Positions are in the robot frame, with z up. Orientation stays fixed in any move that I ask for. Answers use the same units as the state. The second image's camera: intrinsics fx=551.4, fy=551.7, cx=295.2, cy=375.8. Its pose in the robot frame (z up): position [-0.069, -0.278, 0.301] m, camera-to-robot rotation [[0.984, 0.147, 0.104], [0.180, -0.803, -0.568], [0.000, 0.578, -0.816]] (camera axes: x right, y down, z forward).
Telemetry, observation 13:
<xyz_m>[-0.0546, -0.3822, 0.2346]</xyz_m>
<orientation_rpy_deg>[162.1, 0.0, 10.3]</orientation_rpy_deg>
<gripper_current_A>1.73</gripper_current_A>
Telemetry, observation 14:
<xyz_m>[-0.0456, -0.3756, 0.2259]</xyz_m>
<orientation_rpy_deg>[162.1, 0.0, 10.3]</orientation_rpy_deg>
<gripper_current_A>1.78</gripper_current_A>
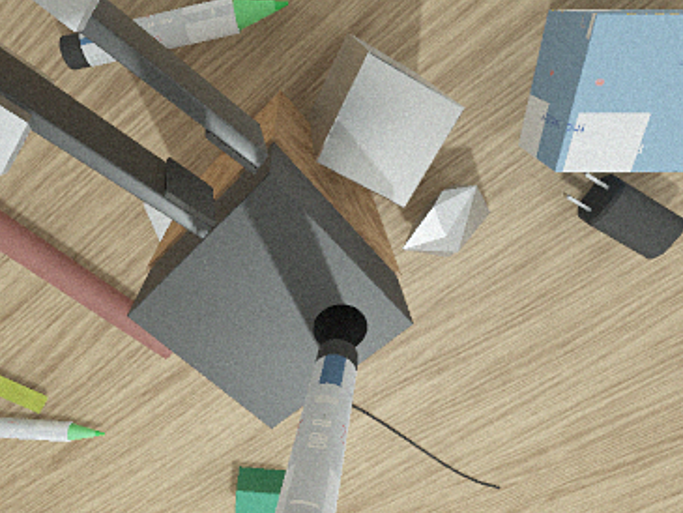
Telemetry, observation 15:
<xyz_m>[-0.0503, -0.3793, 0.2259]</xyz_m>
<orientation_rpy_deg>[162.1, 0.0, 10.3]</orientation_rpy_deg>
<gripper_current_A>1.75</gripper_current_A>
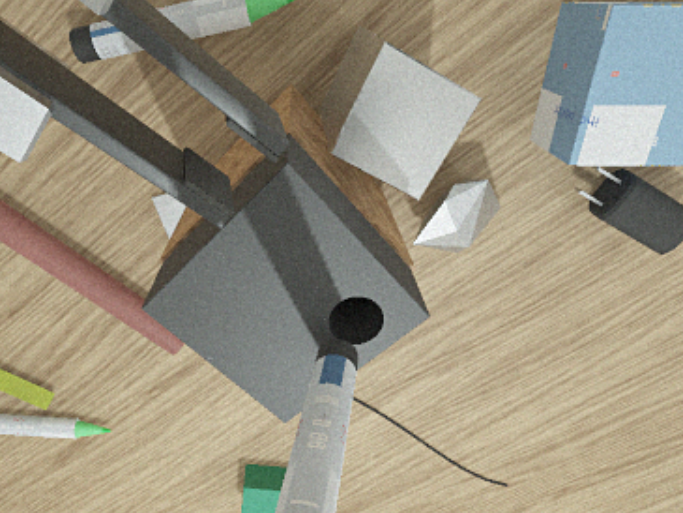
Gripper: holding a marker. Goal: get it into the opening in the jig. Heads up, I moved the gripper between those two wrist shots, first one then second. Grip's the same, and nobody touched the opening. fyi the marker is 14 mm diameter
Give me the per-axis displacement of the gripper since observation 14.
[-0.0047, -0.0037, 0.0000]

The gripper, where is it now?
[-0.0503, -0.3793, 0.2259]
